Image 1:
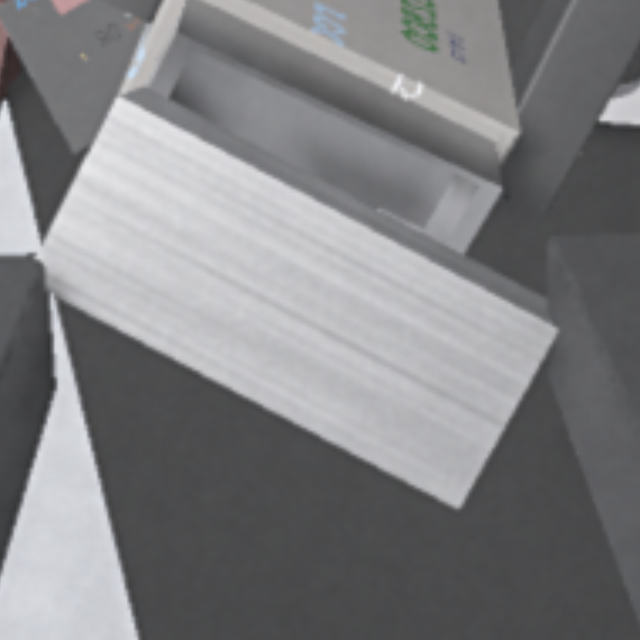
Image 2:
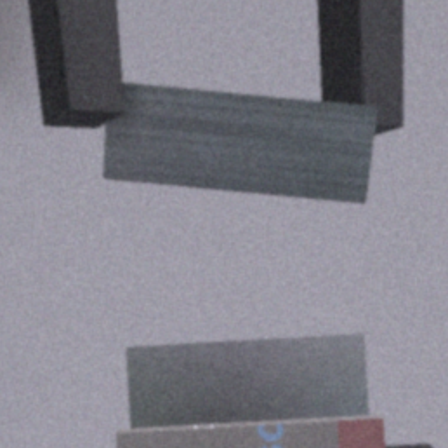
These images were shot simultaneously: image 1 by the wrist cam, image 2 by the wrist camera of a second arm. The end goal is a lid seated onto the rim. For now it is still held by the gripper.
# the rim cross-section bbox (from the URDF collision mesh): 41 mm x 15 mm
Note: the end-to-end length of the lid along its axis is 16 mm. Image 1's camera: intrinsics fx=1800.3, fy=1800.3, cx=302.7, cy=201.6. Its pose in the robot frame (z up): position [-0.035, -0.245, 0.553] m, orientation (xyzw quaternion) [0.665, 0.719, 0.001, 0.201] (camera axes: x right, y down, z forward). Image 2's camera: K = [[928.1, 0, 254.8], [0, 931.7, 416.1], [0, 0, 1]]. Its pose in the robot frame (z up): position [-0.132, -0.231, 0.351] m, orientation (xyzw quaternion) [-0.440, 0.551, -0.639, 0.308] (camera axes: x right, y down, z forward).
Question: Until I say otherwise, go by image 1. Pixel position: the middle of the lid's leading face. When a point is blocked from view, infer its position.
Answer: [300, 275]
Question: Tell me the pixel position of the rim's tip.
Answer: [311, 166]
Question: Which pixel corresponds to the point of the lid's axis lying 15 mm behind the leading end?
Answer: [290, 302]
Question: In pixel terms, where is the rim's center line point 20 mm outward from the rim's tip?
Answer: [304, 241]
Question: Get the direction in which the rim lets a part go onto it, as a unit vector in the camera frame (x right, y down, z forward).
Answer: [0.05, -0.41, 0.91]
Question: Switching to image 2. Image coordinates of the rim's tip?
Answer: [245, 344]
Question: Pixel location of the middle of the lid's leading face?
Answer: [236, 191]
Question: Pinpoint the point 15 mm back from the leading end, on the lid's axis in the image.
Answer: [243, 103]
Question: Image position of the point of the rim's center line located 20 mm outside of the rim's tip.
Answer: [239, 232]
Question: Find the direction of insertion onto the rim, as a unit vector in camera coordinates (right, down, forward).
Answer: [0.06, 1.00, -0.01]
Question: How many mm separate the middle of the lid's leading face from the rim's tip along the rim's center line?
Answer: 27.6 mm
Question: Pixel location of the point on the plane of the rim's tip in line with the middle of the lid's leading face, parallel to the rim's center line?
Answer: [244, 344]
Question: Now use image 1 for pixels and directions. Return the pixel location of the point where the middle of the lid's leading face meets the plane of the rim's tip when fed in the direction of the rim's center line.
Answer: [312, 167]
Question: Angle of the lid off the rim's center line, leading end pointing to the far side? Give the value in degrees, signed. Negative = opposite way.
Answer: 16.8
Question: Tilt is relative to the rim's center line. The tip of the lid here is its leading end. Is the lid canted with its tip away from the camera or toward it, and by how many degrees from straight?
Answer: Tip away from the camera, 16.8°
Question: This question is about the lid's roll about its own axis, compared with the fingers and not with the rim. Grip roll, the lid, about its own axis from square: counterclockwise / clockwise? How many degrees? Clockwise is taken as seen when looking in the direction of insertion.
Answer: Clockwise, 29.5°
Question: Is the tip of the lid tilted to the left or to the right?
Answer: The tip is tilted to the right.
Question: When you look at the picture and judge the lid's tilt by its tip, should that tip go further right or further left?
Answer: The tip should go further left.
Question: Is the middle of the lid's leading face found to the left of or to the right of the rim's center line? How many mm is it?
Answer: 0.0 mm
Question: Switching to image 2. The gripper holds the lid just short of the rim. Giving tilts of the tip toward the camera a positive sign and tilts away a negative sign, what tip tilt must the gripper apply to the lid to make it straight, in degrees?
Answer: +14.8°
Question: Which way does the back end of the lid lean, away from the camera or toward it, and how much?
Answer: Toward the camera, 14.8 degrees.
